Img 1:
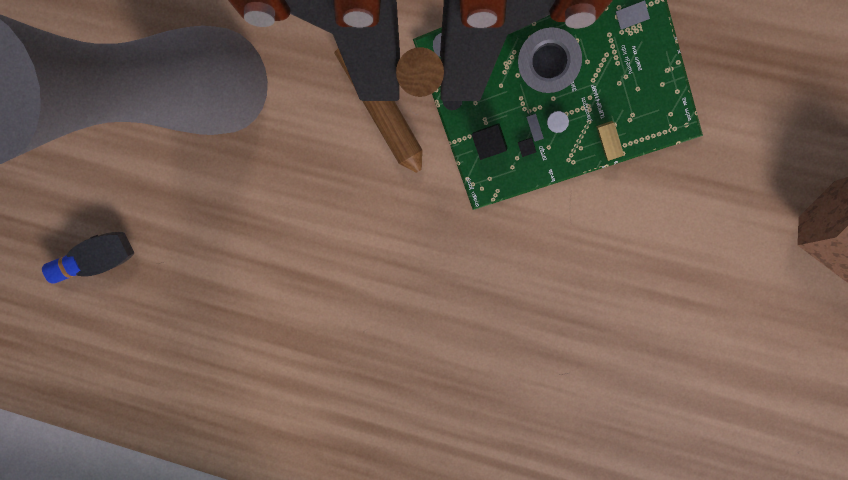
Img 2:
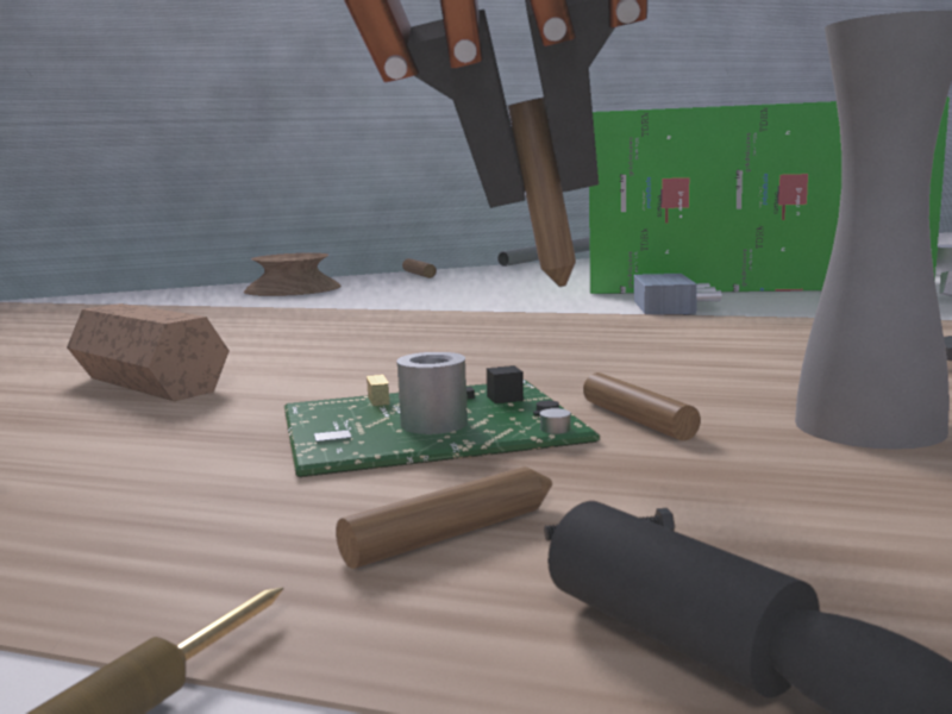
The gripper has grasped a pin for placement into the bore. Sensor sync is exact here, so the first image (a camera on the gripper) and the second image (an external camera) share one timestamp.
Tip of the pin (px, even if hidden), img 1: (420, 78)
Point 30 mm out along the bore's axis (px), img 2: (425, 238)
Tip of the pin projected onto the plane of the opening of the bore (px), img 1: (430, 77)
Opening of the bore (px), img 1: (549, 60)
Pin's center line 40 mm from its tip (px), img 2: (530, 122)
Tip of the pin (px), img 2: (562, 286)
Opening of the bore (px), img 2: (431, 359)
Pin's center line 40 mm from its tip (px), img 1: (420, 73)

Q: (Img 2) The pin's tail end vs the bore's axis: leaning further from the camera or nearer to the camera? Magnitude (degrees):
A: Nearer, 1 degree
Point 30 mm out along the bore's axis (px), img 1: (553, 57)

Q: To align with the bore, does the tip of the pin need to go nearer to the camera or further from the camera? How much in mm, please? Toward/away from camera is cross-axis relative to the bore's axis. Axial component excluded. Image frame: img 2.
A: Nearer, 1.9 mm

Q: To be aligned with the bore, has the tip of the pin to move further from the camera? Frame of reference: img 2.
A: No
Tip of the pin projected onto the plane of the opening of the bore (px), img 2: (563, 353)

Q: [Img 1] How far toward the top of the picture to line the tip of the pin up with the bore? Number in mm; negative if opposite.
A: +4.6

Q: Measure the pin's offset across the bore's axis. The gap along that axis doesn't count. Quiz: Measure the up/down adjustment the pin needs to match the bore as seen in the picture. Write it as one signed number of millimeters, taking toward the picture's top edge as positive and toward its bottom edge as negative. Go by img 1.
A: +4.6 mm

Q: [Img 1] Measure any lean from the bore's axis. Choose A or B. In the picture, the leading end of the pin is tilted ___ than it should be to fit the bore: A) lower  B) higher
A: A

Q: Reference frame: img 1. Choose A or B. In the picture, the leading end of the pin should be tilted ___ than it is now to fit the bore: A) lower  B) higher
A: B
